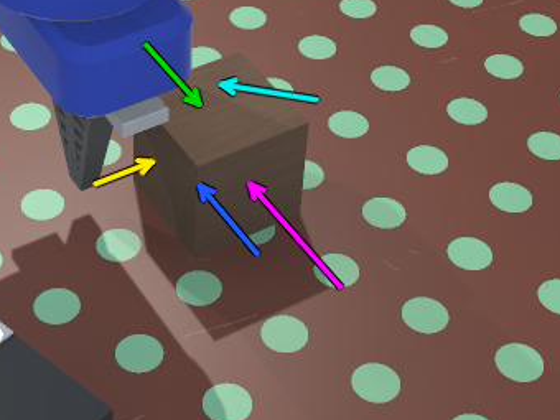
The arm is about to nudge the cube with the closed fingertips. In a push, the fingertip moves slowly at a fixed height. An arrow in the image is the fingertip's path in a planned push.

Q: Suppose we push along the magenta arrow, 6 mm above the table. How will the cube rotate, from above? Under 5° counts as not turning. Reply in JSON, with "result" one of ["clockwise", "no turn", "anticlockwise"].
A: {"result": "anticlockwise"}
